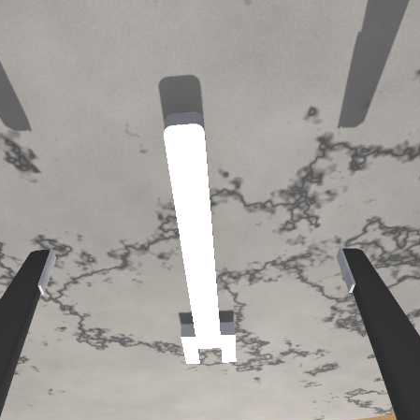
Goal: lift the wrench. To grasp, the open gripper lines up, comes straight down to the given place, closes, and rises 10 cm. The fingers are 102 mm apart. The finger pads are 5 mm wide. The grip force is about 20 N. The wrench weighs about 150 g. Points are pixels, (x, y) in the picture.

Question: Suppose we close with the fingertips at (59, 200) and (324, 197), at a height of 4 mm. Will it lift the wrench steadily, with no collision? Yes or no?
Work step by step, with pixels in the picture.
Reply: Way in: clear.
The fingers overlap it by 4 mm from their tips.
Width at the pads: 13 mm
Once gripped, the pads press on it about 5° from head-on.
Weight: about 150 g
Center of mass: (202, 282), 53 mm horizontally from the middle of where it's gripped
The pads can hold that.
Answer: Yes
